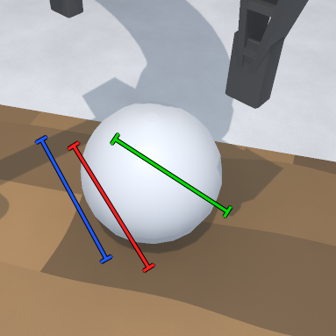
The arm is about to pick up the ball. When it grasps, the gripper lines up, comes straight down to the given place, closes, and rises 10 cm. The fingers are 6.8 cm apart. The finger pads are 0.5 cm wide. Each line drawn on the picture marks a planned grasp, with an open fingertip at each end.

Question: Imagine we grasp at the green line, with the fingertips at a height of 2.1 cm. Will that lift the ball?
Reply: Yes
